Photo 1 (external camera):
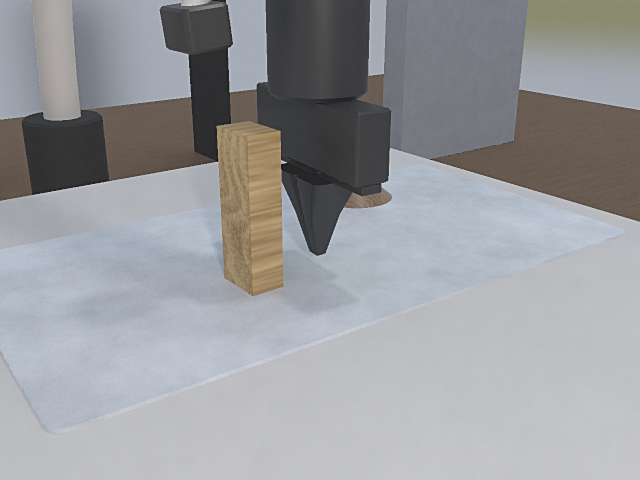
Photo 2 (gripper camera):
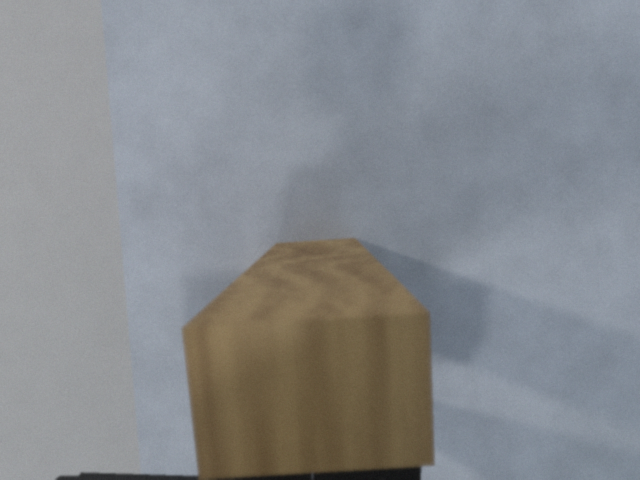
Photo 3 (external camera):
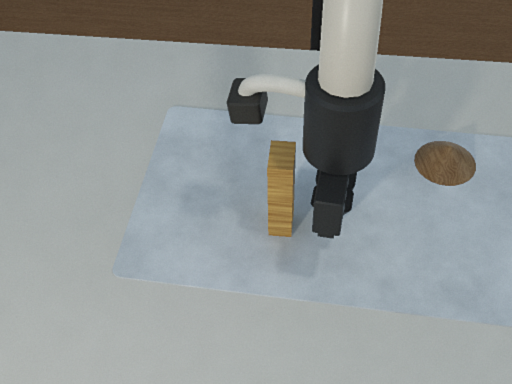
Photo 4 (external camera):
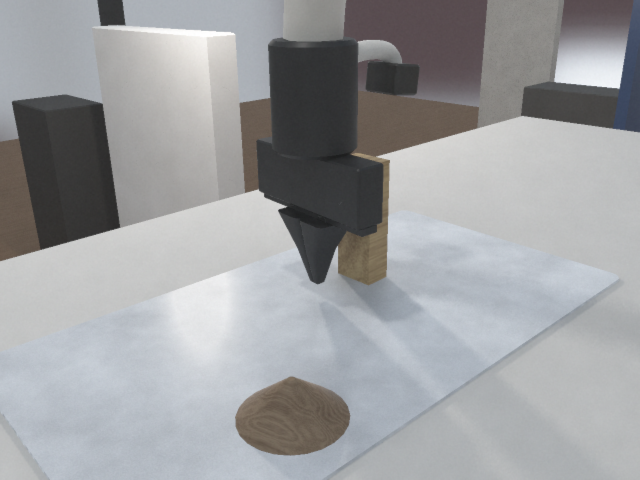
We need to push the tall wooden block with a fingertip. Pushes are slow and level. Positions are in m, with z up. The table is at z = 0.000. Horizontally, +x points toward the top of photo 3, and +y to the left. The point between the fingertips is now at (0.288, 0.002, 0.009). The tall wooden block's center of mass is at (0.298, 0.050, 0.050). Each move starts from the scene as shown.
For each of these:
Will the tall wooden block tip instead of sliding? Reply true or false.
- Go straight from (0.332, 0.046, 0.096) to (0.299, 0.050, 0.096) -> true
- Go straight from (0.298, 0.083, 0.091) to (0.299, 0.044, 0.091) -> true
